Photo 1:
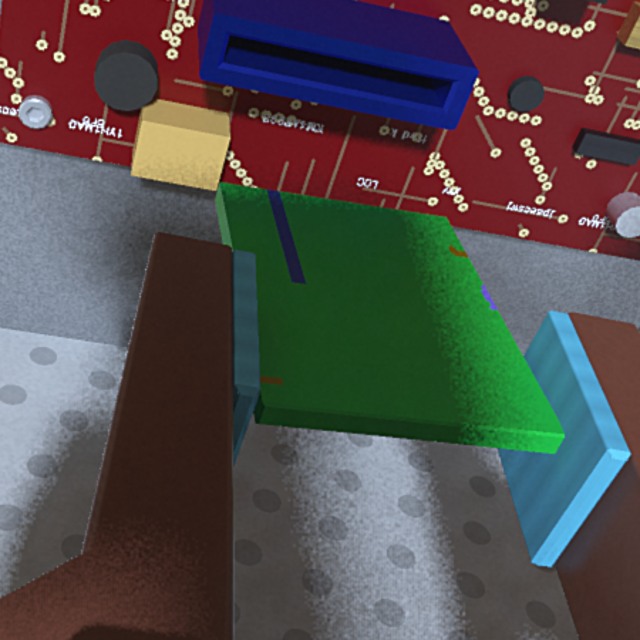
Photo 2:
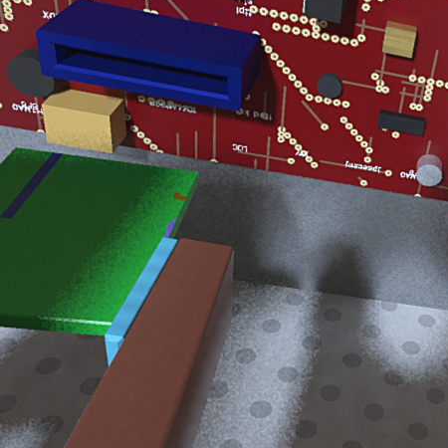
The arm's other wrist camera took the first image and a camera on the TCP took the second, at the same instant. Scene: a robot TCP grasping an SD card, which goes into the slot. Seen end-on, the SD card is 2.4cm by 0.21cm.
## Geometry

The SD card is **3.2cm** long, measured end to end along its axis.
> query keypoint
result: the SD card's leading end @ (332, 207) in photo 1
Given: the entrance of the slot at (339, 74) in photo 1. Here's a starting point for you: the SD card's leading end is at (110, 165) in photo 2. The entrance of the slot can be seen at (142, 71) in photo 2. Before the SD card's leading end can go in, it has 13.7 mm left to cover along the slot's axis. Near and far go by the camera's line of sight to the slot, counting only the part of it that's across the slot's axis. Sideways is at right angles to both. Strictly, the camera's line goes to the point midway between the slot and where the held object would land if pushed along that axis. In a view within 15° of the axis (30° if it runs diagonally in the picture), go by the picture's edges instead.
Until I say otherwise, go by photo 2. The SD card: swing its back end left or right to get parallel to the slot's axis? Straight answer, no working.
left
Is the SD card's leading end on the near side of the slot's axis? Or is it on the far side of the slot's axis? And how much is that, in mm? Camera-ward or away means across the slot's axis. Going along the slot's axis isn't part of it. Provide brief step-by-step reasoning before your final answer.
Photo 2: leading end at (110, 165), slot at (142, 71)
Photo 1: leading end at (332, 207), slot at (339, 74)
Let g be the gap along the axis, d the offset away from photo 2's camera, and s the offset to the right in photo 2
s ≈ 4.5 mm
In photo 2 it looks 13.4 mm out along the axis: 0.55 g + 0.83 d - 0.03 s = 13.4
In photo 1 it looks -4.7 mm across the axis (right is positive): -0.91 d + 0.41 s = -4.7
Solving: g = 13.8 mm, d = 7.2 mm
Answer: far side, 7.2 mm
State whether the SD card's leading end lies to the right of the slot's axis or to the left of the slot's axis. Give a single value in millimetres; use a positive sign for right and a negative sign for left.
4.5
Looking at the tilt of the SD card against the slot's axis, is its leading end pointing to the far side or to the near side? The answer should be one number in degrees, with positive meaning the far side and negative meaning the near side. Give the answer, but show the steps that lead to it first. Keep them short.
If it were straight, the SD card would be seen about 40° from end-on
It's seen about 37° from end-on
Its back end leans 40 - 37 = 3° to the near side, so its leading end points to the far side
Answer: 3
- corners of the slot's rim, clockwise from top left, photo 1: (229, 36), (454, 83), (443, 110), (222, 64)
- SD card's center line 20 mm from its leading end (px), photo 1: (378, 330)
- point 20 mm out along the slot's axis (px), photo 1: (369, 167)
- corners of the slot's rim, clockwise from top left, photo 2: (52, 45), (226, 78), (226, 96), (55, 65)
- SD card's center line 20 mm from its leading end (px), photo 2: (52, 251)
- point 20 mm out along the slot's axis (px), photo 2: (85, 137)
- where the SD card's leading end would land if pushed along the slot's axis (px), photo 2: (144, 119)
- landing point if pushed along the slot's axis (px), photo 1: (317, 142)
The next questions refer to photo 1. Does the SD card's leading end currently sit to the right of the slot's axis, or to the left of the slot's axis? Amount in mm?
left, 4.3 mm
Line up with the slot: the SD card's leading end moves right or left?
right
